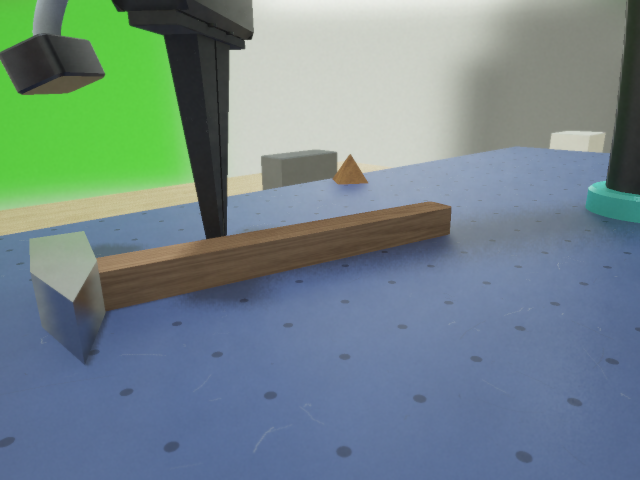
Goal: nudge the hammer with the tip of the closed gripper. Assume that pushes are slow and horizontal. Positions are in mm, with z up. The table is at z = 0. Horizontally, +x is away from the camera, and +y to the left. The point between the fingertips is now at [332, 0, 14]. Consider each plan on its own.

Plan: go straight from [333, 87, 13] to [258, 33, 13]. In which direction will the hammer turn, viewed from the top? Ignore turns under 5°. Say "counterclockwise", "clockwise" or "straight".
straight

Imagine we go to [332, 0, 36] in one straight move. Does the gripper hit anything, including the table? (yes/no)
no

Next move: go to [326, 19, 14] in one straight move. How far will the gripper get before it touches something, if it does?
All the way
